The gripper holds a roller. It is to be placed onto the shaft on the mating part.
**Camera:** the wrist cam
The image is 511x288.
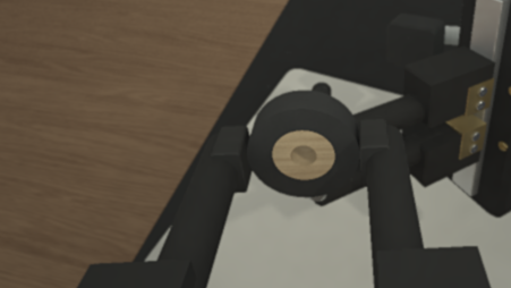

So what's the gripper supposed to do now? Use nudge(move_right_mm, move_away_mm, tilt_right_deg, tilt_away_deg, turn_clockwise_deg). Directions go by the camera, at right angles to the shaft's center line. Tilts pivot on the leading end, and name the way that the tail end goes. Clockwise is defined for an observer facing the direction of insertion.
nudge(5.6, 32.5, 1, 1, 0)
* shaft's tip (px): (316, 197)
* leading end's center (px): (306, 133)
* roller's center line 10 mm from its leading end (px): (304, 150)
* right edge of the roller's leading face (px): (358, 137)
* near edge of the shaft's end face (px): (316, 192)
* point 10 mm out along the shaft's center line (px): (315, 216)
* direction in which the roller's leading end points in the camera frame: [-0.02, -0.49, 0.87]
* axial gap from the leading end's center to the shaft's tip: 0.6 mm
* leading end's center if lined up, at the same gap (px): (316, 198)
